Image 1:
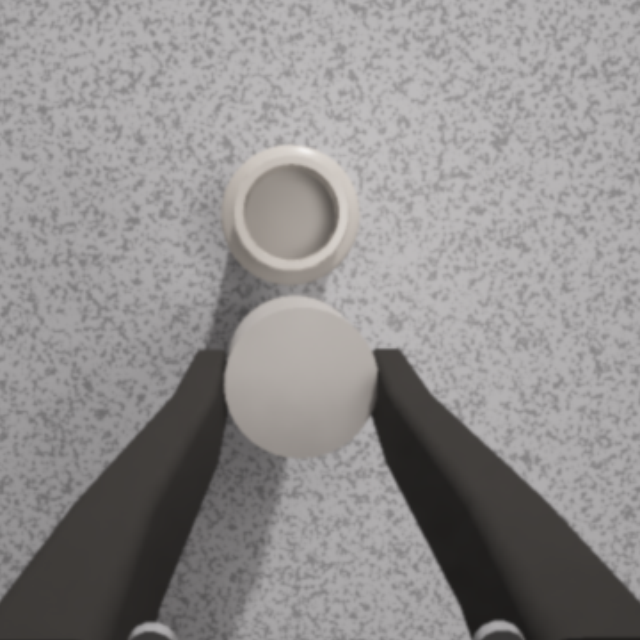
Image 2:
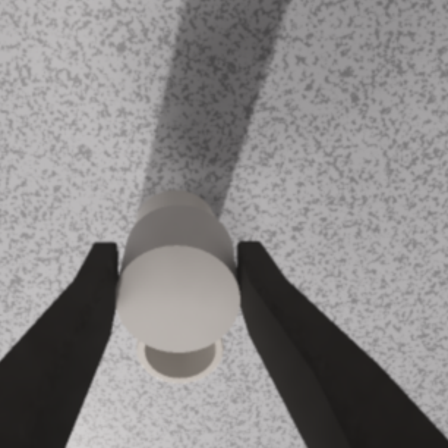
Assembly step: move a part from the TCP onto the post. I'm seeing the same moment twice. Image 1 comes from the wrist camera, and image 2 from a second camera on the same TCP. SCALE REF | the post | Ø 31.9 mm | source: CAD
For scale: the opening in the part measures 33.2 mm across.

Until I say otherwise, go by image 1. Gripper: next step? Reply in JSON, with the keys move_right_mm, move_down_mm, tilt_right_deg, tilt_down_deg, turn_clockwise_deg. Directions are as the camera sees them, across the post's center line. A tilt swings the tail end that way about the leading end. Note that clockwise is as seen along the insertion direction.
{"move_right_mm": -0.9, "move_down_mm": -40.4, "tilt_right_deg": -3, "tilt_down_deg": -1, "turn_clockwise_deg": 0}
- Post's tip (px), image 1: [291, 212]
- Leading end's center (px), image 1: [294, 361]
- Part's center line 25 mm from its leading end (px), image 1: [300, 380]
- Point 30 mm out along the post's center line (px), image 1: [292, 207]
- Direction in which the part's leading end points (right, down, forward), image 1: [-0.04, -0.12, 0.99]
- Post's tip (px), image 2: [180, 350]
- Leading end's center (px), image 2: [179, 254]
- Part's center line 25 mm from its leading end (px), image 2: [177, 294]
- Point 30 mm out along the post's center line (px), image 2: [182, 410]
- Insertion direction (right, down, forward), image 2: [0.00, -0.43, 0.90]
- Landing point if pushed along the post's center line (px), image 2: [179, 252]
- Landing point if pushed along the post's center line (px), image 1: [294, 361]
